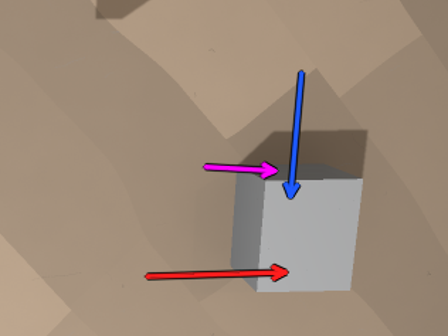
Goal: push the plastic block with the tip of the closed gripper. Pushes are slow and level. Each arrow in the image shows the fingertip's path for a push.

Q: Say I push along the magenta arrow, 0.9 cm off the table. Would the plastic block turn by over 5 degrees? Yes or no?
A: Yes
